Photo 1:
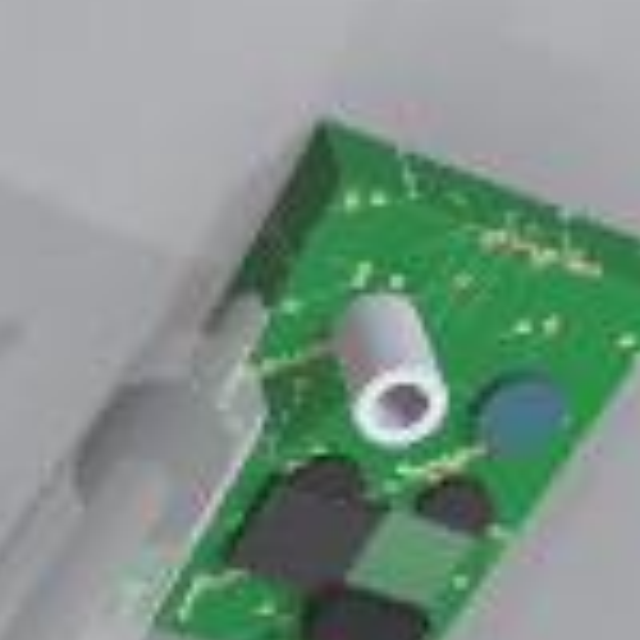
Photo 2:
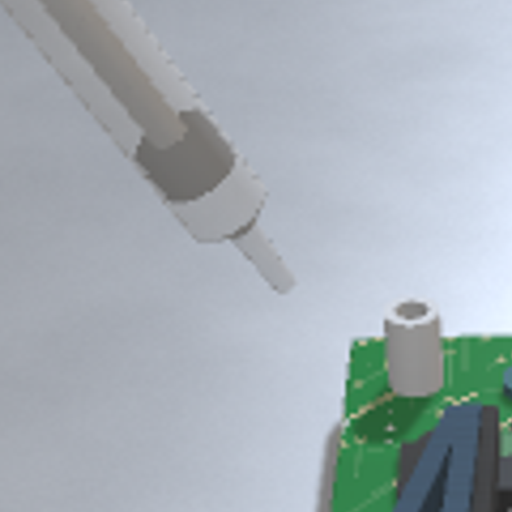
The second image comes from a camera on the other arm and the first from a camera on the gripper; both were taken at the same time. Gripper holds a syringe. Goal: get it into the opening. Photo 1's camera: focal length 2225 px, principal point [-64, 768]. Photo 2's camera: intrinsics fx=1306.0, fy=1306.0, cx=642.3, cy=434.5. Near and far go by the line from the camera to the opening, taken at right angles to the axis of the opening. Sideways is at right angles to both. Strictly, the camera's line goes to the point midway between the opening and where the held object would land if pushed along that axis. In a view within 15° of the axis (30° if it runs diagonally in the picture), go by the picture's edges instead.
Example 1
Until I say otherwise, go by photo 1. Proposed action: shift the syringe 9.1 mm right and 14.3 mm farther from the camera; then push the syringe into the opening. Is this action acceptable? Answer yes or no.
No. Swing the syringe's tail end 23.4° right and 10.5° farther from the camera, pivoting on its leading end. Then make that move, and slide it straight in.
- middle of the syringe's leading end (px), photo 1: [248, 312]
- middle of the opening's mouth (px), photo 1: [401, 407]
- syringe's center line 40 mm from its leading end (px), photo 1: [63, 603]
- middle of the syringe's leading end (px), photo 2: [286, 285]
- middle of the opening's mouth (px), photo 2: [411, 310]
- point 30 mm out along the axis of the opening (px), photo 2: [394, 93]
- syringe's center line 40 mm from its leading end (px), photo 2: [90, 34]
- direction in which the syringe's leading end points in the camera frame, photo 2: [0.35, 0.62, 0.71]
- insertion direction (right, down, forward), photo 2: [-0.04, 0.80, 0.60]
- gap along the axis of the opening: 1.6 mm
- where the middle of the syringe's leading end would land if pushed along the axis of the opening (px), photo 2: [287, 296]
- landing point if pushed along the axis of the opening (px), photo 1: [245, 301]
